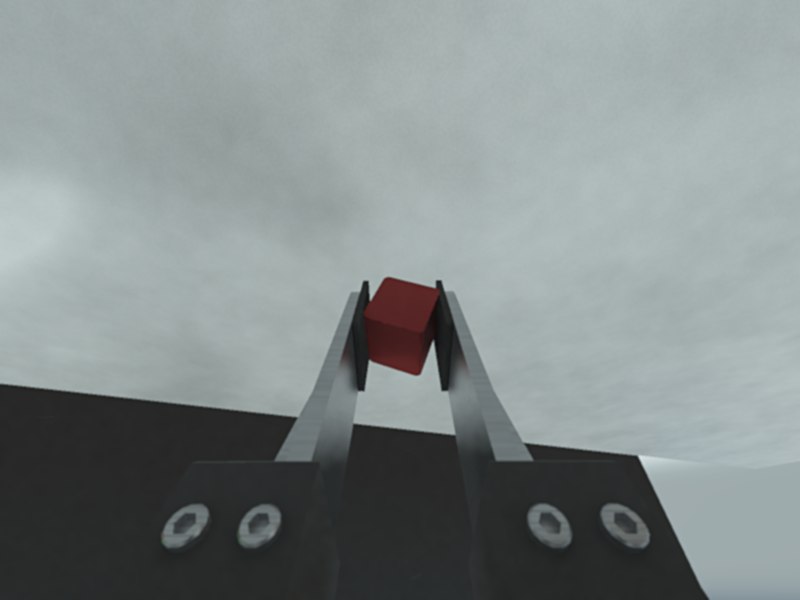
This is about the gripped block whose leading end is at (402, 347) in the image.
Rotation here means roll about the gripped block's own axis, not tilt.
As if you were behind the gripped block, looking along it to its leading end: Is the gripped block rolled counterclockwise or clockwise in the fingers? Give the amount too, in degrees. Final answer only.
clockwise, 20.2 degrees
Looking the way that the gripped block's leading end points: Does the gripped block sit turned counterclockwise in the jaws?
no
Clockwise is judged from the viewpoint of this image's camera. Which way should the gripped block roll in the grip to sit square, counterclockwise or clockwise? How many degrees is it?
counterclockwise, 20.2 degrees
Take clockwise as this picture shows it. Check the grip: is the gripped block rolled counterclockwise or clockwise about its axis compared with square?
clockwise
